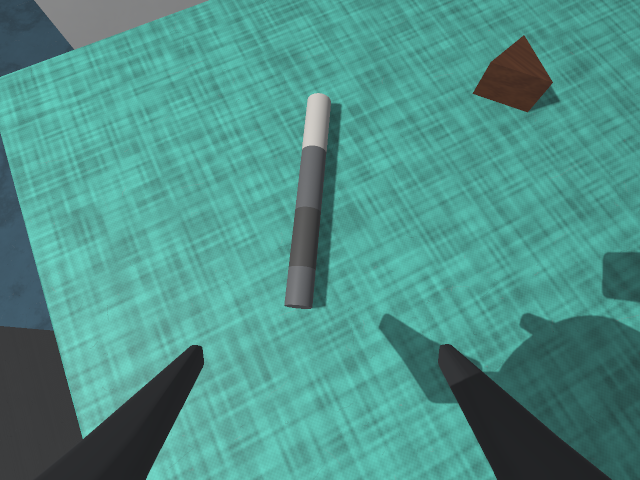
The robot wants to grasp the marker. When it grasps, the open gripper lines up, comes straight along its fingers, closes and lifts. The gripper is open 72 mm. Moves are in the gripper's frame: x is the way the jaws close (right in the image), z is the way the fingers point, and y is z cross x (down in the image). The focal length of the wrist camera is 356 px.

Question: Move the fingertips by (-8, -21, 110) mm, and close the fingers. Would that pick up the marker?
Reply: No.

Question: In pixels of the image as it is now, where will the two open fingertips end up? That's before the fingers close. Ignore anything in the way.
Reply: (245, 211) and (369, 210)

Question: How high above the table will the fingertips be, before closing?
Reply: 19 mm

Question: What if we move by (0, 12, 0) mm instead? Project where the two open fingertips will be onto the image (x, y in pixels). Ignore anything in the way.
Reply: (207, 387) and (435, 386)

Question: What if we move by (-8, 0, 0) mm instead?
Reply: (177, 355) and (412, 354)

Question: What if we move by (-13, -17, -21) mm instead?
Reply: (111, 348) and (416, 347)

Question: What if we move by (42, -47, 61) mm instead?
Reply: (333, 176) and (501, 175)

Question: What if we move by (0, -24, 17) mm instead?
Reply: (211, 263) and (429, 262)

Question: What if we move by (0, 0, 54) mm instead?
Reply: (241, 282) and (400, 281)

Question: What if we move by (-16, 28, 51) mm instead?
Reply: (208, 340) and (363, 339)
